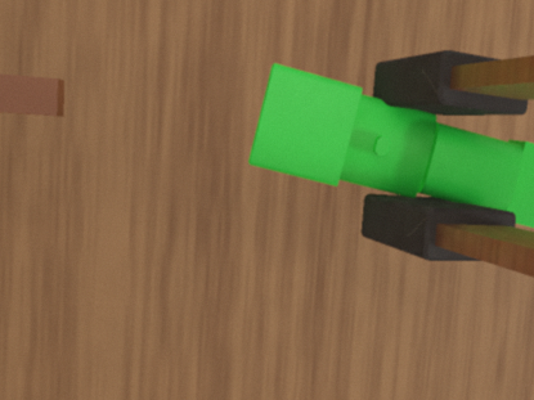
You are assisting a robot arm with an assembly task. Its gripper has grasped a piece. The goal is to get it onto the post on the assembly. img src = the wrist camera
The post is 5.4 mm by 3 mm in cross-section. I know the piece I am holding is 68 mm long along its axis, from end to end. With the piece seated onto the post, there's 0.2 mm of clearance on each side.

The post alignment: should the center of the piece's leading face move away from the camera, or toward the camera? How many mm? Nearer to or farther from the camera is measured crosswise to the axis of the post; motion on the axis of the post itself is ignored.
Toward, 1 mm
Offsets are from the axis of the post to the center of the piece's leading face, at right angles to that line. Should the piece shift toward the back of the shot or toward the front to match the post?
Toward the front
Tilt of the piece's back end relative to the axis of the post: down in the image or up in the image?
Down
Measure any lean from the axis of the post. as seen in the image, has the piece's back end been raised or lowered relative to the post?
it's been lowered.
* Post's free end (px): (60, 98)
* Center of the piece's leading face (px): (262, 113)
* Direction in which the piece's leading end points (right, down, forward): [-0.95, -0.24, -0.19]
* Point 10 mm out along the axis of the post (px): (133, 103)
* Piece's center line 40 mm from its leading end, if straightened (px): (505, 132)
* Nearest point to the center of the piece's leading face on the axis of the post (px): (261, 113)
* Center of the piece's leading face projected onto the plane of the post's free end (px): (63, 99)
